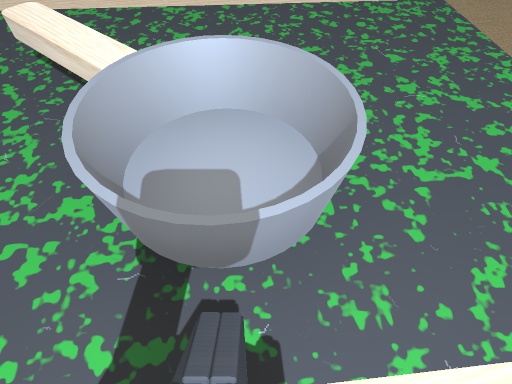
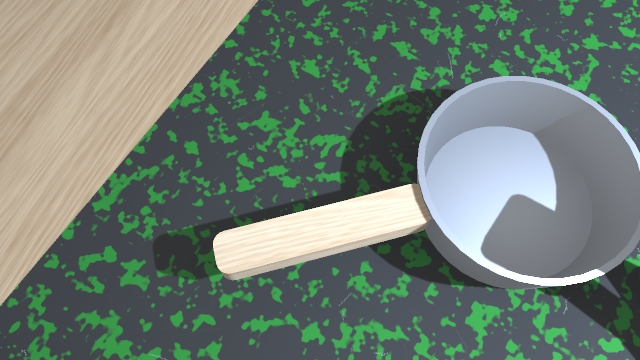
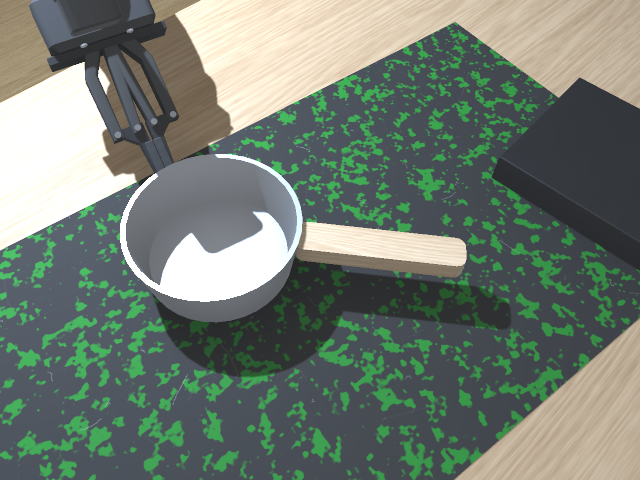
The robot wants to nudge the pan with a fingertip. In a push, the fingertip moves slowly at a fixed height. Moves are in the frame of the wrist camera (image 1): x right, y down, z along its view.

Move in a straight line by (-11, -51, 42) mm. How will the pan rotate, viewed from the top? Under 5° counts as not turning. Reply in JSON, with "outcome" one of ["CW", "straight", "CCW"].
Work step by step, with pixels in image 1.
The push goes from (221, 332) to (207, 179).
In image 1, it goes mostly up.
The center of mass is at (208, 142). Projected to the push's height, it's at (209, 151).
The push's line passes through the center of mass.
Pushing up, through the center of mass, slides it with almost no turn.
Answer: {"outcome": "straight"}

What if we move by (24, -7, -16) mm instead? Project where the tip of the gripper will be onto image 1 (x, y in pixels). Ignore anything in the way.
(300, 332)
